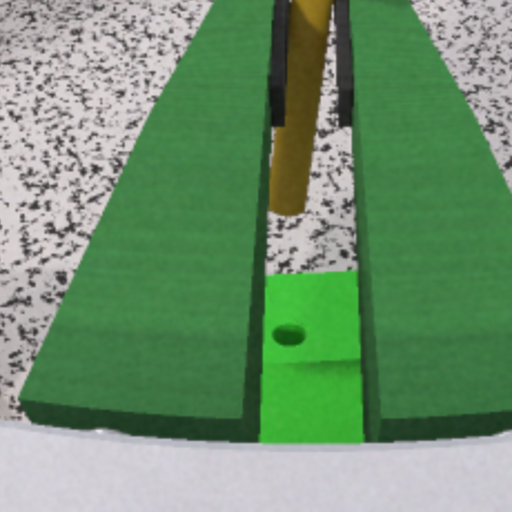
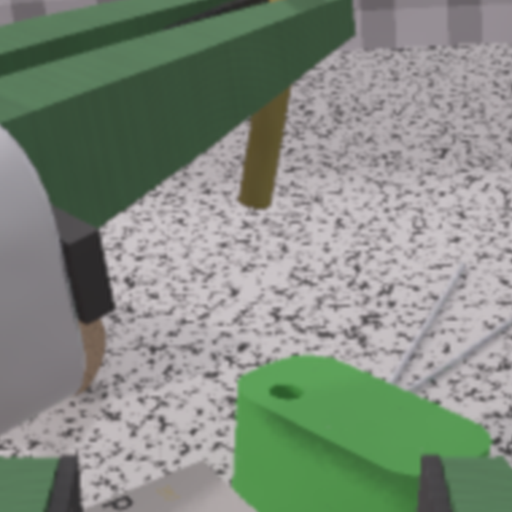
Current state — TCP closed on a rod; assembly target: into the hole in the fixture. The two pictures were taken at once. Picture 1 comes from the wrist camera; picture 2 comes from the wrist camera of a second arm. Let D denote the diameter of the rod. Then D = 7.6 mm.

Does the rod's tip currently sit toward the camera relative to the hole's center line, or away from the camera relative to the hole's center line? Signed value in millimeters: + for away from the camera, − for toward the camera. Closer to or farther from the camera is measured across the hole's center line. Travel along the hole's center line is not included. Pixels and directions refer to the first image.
-13.7
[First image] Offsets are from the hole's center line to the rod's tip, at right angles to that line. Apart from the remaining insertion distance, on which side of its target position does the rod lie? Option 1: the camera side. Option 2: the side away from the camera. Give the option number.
1
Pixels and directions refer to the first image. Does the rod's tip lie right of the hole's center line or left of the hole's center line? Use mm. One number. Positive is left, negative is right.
0.2
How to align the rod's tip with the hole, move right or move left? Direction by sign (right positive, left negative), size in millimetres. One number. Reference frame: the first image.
0.2
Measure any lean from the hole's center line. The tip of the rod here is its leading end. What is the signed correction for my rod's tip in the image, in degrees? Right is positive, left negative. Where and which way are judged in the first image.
7°
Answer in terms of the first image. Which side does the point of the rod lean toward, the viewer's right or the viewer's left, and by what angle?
The viewer's left, 7°
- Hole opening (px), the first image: x=289, y=334
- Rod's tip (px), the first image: x=286, y=205
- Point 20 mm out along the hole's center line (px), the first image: x=288, y=274
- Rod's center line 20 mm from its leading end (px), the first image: x=297, y=118
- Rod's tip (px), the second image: x=254, y=202
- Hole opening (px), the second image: x=286, y=391
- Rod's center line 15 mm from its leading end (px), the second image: x=265, y=138
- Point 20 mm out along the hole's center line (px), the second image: x=291, y=315
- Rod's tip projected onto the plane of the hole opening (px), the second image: x=243, y=407
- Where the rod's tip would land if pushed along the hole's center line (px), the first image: x=289, y=374
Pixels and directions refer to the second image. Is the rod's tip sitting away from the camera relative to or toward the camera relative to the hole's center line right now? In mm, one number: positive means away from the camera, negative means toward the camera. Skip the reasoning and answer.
-9.5
